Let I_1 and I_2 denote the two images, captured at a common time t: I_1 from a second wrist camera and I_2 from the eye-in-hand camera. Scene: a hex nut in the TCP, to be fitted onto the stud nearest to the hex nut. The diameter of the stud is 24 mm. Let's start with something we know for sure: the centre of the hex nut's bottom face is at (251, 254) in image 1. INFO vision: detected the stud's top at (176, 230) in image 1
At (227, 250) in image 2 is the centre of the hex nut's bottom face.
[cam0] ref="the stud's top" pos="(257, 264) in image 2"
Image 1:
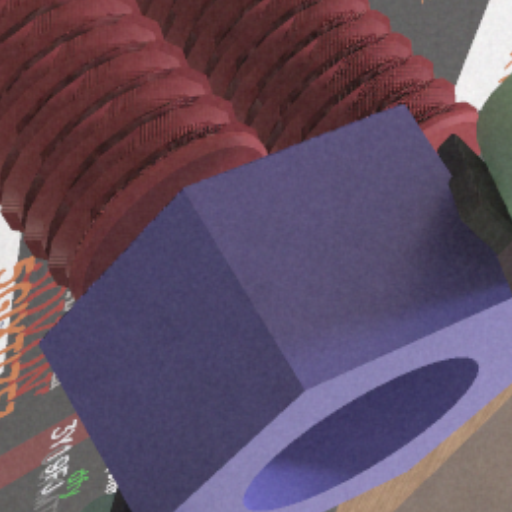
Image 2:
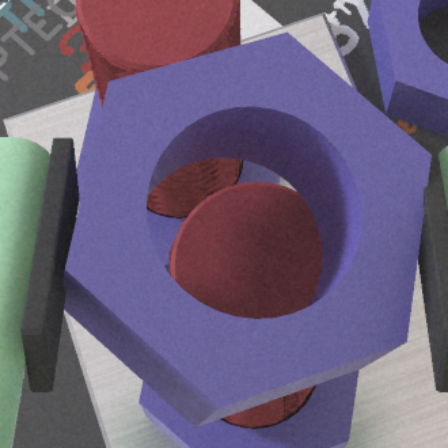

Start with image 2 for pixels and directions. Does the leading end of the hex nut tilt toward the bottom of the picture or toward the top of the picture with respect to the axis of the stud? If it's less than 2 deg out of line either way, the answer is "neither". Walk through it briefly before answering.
Leading end at (227, 250)
20 mm back along its center line: (254, 210)
If it were straight, that would be at (225, 207)
The difference has a component of 2.8 px toward the bottom of the picture
At about 8.59 px/mm, that's 2.8 / 8.59 = 0.3 mm
Its back end leans asin(0.3 / 20) = 1° that way, so its leading end points toward the top of the picture
Answer: neither

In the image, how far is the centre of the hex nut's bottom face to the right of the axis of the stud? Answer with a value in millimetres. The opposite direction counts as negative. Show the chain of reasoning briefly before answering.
Leading end at (227, 250), stud at (257, 264)
Gap along the axis ≈ 7.1 mm
Pushed straight on, it lands at (228, 264)
Its miss has a component of 29.5 px to the left
Scale that way ≈ 7.62 px/mm
Offset = 29.5 / 7.62 = 3.9 mm
Answer: -3.9

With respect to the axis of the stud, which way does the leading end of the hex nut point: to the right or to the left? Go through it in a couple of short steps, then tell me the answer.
Leading end at (227, 250)
20 mm back along its center line: (254, 210)
If it were straight, that would be at (225, 207)
The difference has a component of 29.3 px to the right
At about 8.89 px/mm, that's 29.3 / 8.89 = 3.3 mm
Its back end leans asin(3.3 / 20) = 9° that way, so its leading end points to the left
Answer: Left
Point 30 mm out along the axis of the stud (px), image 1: (379, 463)
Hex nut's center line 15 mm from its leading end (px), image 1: (332, 386)
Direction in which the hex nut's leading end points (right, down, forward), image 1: [-0.50, -0.81, 0.31]
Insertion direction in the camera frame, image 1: [-0.63, -0.70, 0.33]
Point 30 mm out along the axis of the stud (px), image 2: (260, 200)
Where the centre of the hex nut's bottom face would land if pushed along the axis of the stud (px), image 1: (204, 201)

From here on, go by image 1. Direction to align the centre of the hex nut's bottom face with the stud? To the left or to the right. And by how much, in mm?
Left, 3.8 mm

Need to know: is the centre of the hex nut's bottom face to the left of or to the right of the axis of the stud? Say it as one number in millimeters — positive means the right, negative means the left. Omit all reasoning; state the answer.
3.8
